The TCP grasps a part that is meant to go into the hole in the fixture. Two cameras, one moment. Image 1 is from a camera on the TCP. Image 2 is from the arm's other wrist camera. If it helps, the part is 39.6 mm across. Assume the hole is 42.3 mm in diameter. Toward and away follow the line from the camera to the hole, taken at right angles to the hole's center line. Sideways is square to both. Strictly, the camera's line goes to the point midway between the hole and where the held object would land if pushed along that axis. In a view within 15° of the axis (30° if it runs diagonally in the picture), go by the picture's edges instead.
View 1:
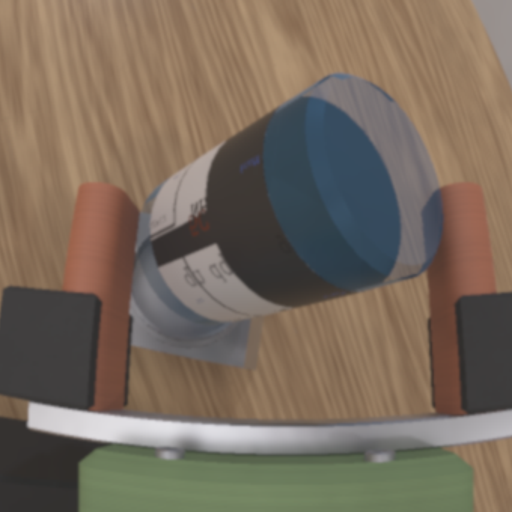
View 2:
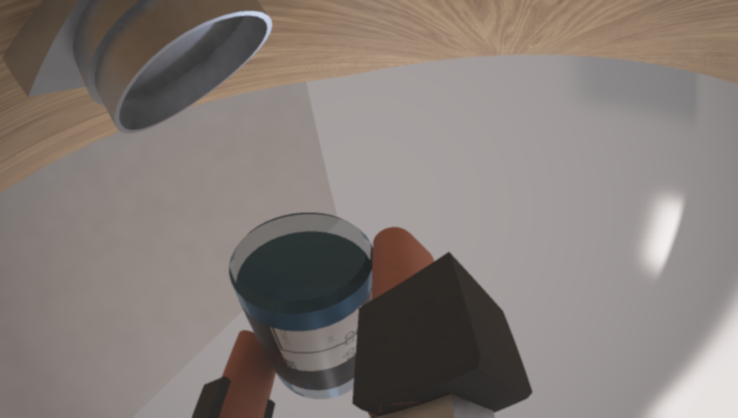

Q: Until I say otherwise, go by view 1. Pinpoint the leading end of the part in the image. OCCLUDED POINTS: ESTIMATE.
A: (201, 249)
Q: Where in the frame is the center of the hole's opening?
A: (187, 277)
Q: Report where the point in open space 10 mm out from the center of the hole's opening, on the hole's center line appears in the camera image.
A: (188, 272)
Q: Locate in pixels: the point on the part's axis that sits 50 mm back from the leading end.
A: (352, 184)
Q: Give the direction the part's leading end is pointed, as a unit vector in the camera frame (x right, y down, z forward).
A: [-0.69, 0.36, 0.63]
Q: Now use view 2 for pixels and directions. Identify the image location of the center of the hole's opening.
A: (194, 75)
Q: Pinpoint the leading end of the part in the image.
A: (298, 248)
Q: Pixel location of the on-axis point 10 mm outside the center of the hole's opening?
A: (214, 106)
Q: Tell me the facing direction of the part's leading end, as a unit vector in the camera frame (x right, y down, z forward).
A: [0.02, -0.85, -0.53]
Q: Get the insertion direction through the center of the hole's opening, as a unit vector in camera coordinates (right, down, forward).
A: [-0.51, -0.77, -0.38]
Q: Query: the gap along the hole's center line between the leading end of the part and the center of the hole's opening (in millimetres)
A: 52 mm
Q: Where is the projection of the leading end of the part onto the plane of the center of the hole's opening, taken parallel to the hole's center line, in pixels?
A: (181, 84)
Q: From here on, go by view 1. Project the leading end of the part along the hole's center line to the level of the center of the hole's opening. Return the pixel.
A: (196, 284)
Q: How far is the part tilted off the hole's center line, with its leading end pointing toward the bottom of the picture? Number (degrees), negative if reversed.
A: 4
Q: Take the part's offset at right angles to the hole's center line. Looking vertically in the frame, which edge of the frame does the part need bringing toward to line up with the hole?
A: The top edge
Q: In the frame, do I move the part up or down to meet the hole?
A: up
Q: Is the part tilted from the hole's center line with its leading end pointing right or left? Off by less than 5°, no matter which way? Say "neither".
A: Left
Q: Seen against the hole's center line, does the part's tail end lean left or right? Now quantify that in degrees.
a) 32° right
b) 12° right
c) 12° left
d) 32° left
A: a
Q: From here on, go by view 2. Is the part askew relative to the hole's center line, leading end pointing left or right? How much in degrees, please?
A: Right, 24°
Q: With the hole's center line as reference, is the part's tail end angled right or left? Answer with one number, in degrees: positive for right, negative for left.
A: -24
